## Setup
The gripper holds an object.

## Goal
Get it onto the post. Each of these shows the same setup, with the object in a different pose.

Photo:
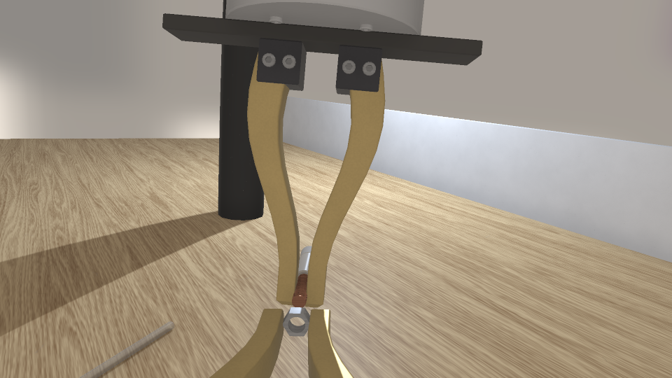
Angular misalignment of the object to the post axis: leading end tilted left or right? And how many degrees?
Right, 0.7 degrees
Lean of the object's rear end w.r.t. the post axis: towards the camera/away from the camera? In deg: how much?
Away, 0.9 degrees
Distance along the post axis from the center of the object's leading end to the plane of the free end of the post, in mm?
7.2 mm

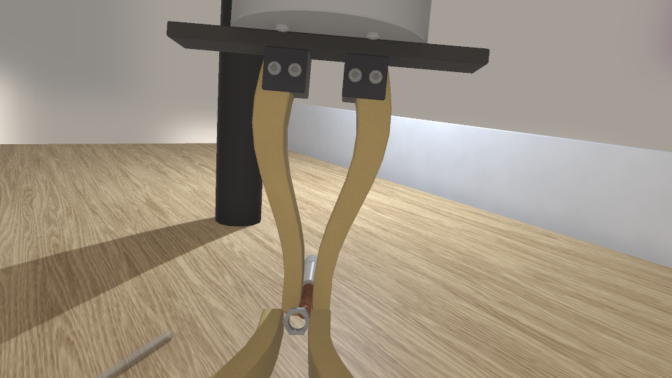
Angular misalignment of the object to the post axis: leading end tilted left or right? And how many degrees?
Right, 3.4 degrees
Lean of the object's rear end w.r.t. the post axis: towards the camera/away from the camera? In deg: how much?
Towards, 19.9 degrees
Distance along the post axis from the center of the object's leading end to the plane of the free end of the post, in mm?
4.1 mm

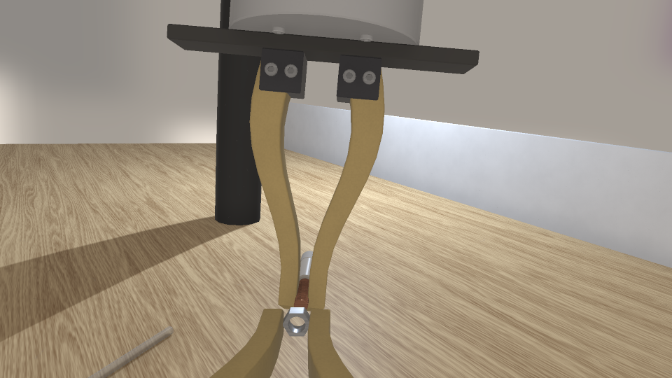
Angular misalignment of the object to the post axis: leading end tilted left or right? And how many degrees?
Left, 0.1 degrees
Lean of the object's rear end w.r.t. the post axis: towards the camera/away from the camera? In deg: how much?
Towards, 0.1 degrees
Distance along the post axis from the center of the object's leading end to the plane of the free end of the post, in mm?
10.1 mm

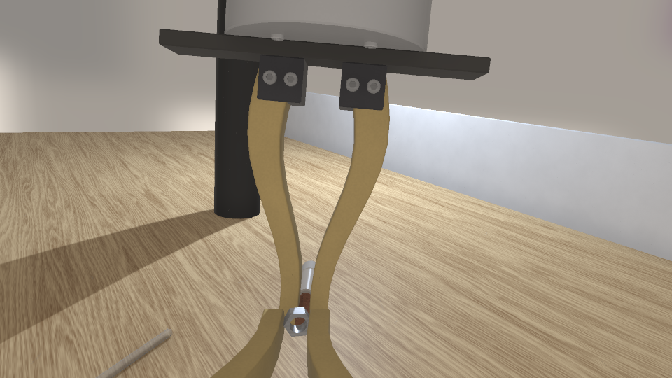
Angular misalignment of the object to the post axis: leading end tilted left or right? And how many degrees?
Left, 10.9 degrees
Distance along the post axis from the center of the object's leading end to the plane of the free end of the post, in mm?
1.6 mm

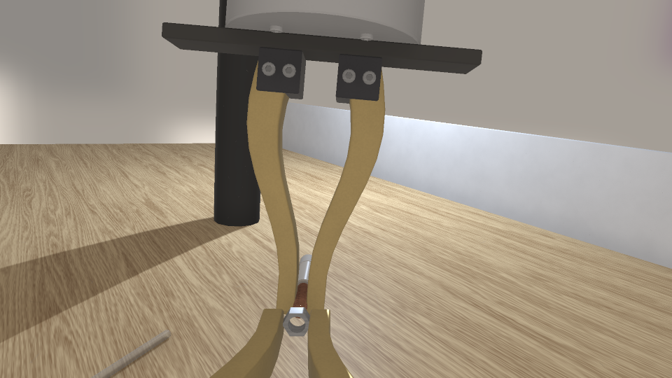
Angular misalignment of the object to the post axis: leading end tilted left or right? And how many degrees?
0.0 degrees
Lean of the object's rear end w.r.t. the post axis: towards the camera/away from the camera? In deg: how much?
0.0 degrees
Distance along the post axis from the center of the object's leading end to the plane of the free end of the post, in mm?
5.3 mm

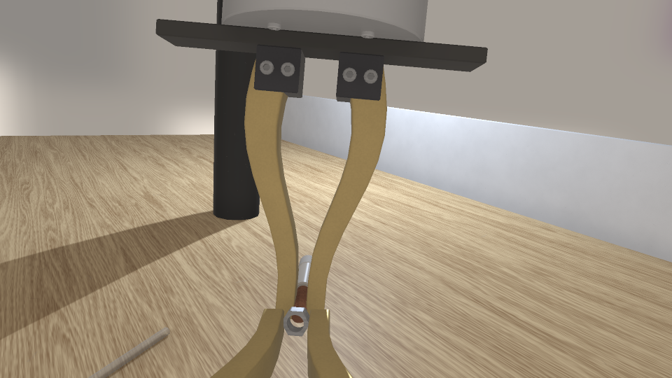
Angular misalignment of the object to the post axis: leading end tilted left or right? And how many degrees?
Right, 9.6 degrees
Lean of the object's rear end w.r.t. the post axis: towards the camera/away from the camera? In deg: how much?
Towards, 8.2 degrees
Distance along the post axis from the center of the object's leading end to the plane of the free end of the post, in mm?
1.3 mm

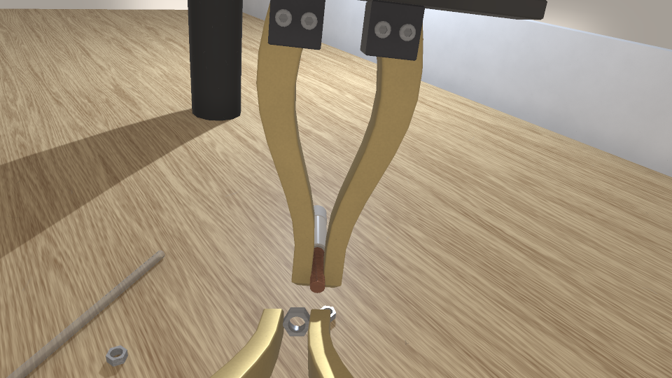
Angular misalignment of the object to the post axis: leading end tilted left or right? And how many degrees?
Right, 3.5 degrees
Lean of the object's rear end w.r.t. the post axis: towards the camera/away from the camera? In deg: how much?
Towards, 16.2 degrees
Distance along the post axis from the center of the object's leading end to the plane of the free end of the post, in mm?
2.0 mm

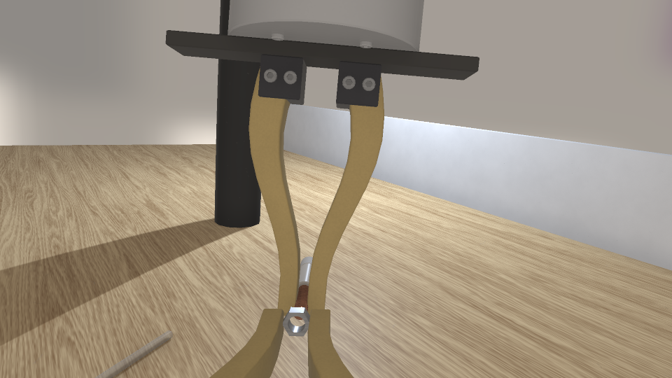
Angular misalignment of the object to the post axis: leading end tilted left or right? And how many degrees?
Right, 3.0 degrees
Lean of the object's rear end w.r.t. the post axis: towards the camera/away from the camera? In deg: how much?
Towards, 2.1 degrees
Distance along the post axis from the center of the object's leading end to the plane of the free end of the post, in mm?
8.7 mm
